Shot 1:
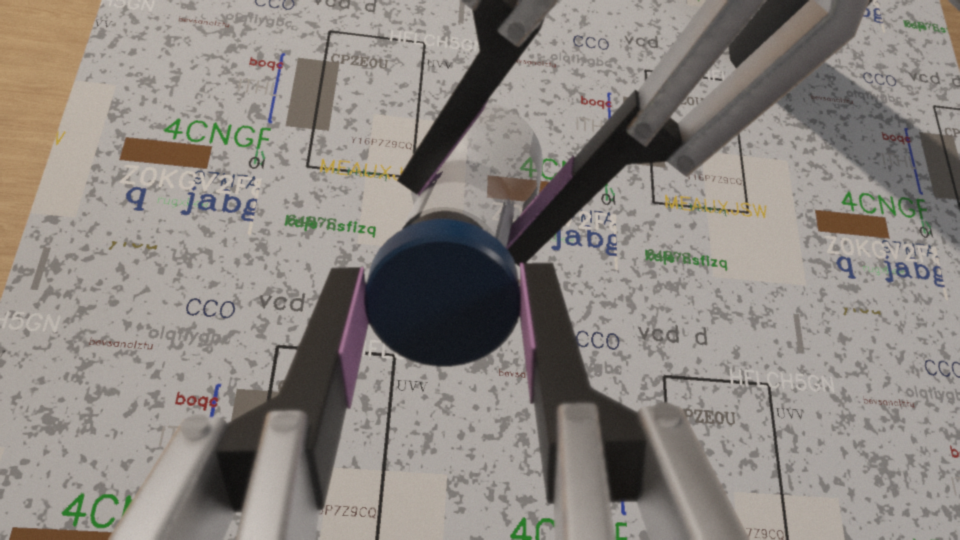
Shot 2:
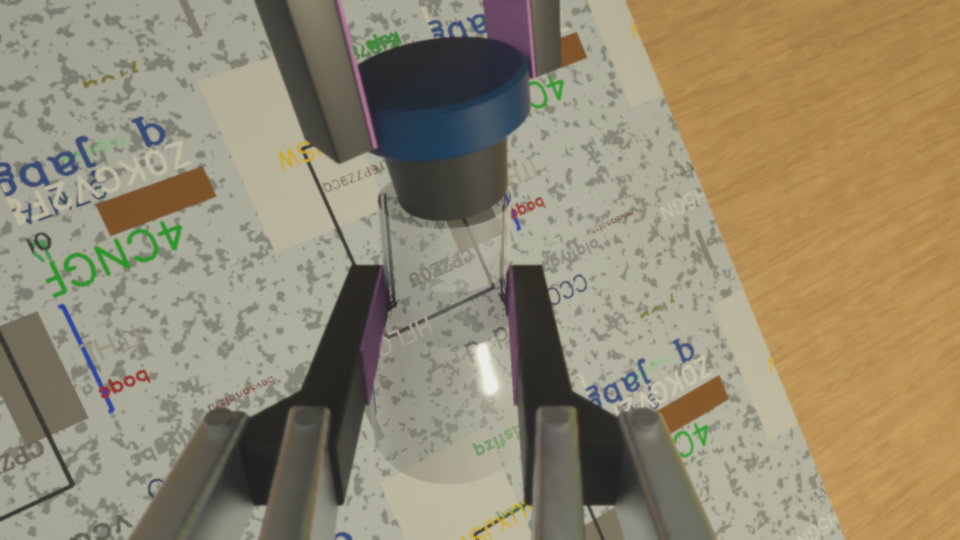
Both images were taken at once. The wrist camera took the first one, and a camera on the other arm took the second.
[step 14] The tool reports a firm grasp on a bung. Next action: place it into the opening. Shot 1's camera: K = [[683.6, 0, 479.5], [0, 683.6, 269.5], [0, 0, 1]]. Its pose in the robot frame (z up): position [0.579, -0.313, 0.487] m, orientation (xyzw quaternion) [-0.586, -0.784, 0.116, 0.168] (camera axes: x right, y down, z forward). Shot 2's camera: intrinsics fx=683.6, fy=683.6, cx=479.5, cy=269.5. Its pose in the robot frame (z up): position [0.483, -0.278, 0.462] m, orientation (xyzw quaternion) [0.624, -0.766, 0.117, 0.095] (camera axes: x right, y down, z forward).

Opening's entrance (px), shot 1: (448, 256)
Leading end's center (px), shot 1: (445, 251)
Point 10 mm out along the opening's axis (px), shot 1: (442, 274)
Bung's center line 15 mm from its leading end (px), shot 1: (444, 279)
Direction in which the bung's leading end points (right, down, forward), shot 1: [-0.02, -0.51, 0.86]
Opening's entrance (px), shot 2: (444, 196)
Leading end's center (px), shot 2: (452, 189)
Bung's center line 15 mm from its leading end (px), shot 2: (442, 128)
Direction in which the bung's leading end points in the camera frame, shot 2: [0.12, 0.78, 0.62]
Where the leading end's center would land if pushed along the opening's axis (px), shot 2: (453, 200)
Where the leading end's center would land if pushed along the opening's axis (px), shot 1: (447, 246)
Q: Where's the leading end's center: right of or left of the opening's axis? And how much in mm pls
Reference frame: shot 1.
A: 1.3 mm left
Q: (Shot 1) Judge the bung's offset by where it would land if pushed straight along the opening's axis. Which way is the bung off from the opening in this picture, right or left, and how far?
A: Left, 1.3 mm
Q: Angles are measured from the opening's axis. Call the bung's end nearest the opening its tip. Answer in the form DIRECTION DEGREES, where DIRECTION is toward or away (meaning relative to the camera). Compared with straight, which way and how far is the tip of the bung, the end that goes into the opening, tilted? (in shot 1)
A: away 3
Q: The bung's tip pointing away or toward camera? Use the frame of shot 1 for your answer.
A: away
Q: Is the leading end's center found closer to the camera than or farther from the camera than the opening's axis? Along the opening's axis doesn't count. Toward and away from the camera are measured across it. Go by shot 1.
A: Closer
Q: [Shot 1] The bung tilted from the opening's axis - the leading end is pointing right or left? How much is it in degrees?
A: 8° left
